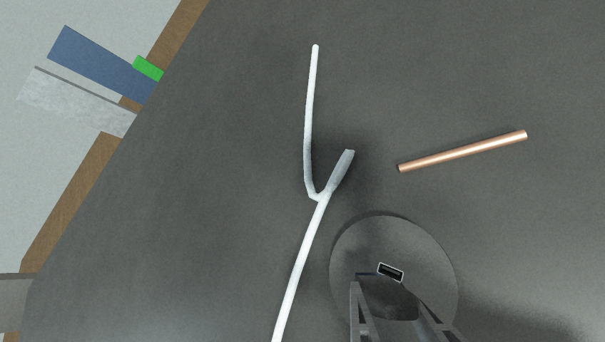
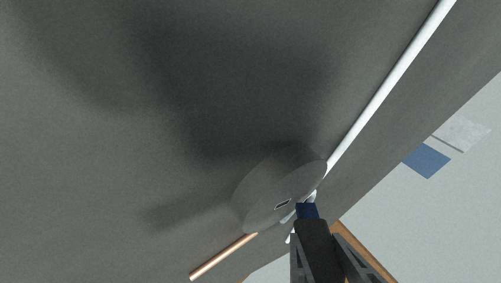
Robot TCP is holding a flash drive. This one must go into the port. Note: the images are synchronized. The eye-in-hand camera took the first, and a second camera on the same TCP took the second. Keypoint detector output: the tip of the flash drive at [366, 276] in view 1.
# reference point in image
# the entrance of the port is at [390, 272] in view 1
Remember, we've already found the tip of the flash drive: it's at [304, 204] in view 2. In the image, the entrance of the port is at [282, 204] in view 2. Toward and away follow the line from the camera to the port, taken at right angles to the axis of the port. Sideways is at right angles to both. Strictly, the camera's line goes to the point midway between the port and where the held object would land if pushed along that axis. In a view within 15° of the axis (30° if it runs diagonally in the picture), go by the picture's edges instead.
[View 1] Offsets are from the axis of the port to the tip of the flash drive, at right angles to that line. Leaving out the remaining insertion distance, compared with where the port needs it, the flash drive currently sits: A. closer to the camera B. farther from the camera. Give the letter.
B
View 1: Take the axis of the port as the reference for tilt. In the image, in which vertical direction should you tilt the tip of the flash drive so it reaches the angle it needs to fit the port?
Down
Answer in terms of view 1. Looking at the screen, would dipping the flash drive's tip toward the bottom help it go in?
Yes
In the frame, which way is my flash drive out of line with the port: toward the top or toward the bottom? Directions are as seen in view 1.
bottom
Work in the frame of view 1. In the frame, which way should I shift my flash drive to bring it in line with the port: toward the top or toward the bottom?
top
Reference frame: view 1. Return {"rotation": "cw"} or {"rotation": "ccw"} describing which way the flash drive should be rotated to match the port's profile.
{"rotation": "cw"}
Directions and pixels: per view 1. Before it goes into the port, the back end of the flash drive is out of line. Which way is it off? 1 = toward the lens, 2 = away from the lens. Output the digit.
1
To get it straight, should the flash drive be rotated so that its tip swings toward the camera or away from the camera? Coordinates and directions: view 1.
Toward the camera
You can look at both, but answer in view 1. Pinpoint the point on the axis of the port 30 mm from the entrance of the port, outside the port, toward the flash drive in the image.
[372, 273]
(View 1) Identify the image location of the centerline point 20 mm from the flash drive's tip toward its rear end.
[377, 288]
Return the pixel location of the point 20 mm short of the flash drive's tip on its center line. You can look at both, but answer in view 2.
[313, 235]
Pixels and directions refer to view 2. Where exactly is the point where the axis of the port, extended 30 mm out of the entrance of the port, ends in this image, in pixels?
[317, 247]
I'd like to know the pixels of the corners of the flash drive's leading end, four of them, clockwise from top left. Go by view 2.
[295, 202], [315, 202], [313, 206], [294, 206]
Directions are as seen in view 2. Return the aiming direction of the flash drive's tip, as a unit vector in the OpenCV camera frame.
[0.01, -0.59, 0.81]
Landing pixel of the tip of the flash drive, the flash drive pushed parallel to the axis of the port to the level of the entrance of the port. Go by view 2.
[295, 194]
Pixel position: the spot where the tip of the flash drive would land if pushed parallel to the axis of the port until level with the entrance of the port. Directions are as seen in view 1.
[371, 276]
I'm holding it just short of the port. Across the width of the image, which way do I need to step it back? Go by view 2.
To the left.
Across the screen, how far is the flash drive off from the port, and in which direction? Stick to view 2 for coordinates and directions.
10.6 mm to the right
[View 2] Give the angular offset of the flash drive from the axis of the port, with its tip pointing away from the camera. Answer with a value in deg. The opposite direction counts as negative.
25.3
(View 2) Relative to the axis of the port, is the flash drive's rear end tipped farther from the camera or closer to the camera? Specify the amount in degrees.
25.3° closer
